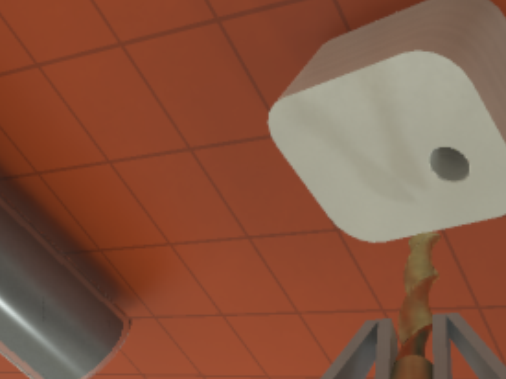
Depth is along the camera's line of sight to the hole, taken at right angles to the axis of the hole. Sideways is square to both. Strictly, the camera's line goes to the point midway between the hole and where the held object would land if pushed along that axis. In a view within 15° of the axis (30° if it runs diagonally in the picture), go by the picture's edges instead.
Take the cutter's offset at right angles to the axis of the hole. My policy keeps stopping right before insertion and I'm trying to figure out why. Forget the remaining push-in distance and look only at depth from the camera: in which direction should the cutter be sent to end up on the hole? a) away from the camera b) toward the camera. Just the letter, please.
b
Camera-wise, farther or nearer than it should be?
Farther
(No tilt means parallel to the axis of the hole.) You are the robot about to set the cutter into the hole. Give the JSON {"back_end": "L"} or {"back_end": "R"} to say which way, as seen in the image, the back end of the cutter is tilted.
{"back_end": "R"}
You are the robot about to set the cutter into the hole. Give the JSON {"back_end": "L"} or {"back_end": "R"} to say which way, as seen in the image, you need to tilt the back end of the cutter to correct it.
{"back_end": "L"}
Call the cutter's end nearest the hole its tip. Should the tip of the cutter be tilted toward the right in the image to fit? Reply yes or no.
yes
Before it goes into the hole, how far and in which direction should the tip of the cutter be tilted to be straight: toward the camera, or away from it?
24° toward the camera
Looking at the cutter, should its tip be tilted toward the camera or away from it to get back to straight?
toward
